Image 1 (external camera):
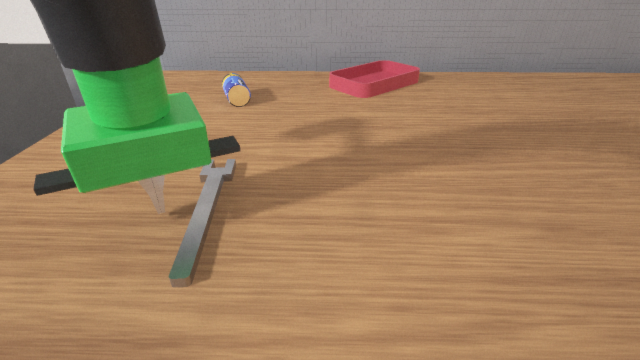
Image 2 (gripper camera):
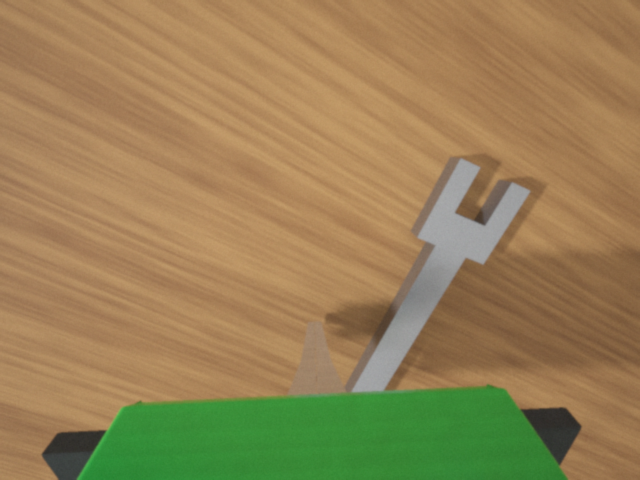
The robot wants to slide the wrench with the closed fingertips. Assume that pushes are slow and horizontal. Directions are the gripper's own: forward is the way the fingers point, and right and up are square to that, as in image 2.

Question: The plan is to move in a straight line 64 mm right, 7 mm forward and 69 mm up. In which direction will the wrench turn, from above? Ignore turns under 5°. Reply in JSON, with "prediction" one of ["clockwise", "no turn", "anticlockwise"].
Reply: {"prediction": "clockwise"}

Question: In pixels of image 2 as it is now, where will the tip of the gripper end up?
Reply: (496, 147)

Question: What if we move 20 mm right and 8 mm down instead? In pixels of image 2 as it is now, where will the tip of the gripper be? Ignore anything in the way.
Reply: (362, 337)

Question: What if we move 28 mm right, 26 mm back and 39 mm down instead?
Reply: (389, 447)

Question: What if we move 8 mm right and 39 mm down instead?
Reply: (334, 389)

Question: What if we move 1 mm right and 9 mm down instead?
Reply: (318, 342)

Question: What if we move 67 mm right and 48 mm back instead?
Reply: (563, 436)
